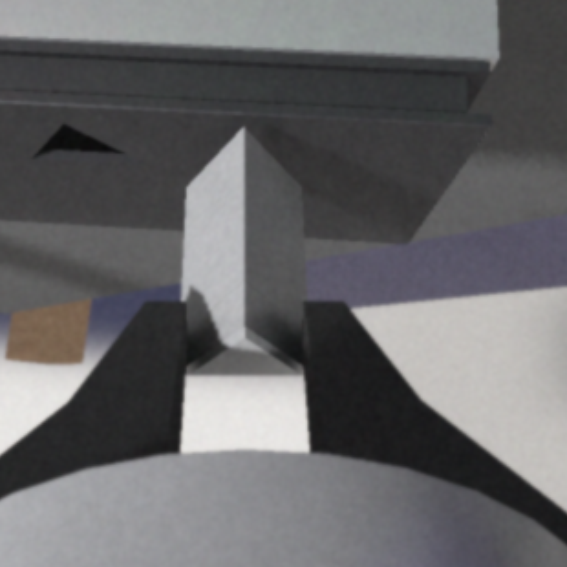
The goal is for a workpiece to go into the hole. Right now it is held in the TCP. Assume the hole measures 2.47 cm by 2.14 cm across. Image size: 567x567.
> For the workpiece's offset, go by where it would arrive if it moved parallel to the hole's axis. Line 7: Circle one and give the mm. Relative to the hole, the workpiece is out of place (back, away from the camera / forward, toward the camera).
Forward, toward the camera, 18 mm

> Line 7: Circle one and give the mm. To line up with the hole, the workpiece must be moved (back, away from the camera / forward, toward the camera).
Back, away from the camera, 18 mm

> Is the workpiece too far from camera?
No

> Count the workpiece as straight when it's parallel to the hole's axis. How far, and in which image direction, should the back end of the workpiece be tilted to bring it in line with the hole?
2° to the left

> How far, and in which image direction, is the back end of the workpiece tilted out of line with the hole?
2° to the right

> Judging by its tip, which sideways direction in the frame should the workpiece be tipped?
Right

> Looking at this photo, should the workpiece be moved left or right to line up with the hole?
It should be moved left.

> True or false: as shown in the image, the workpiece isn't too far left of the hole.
True

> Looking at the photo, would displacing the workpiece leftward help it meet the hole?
Yes

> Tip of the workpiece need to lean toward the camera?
Yes
